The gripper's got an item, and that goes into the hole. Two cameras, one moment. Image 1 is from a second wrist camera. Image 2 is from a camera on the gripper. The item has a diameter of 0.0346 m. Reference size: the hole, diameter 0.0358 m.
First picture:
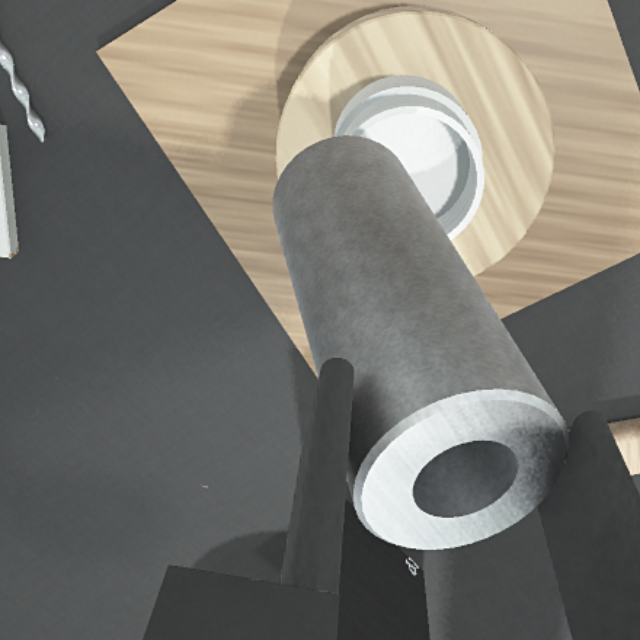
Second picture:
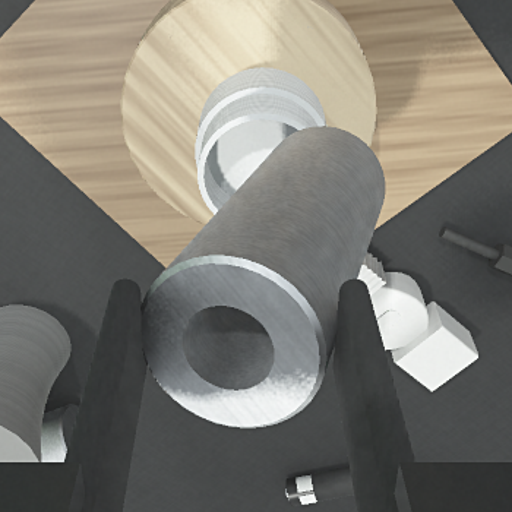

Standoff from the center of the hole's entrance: 0.0164 m
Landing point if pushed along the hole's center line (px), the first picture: [344, 184]
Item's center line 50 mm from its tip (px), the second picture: [282, 256]
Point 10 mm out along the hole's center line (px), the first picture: [411, 194]
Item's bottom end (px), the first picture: [343, 203]
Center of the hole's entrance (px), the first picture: [409, 183]
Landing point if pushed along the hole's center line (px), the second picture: [319, 163]

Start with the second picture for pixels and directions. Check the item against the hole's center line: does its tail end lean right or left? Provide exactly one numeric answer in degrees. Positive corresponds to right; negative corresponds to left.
-14.0

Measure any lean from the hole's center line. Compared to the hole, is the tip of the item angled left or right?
Right.

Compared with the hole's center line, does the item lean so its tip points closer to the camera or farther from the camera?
Farther

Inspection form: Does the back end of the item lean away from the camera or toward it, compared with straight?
The back end leans 8.5° toward the camera.
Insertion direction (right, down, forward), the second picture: [0.02, -0.55, 0.83]
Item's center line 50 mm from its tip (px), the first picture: [395, 321]

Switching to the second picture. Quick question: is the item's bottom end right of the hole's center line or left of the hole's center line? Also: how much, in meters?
Right, 0.0171 m

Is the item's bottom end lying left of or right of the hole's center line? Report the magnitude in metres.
Right, 0.0171 m
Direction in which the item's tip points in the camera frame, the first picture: [-0.24, -0.61, 0.76]
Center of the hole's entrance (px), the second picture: [262, 176]
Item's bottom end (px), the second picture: [323, 187]

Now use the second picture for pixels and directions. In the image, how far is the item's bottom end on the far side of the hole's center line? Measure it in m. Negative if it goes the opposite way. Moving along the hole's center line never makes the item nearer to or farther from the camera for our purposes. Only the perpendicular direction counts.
-0.0023
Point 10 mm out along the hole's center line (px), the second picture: [262, 190]
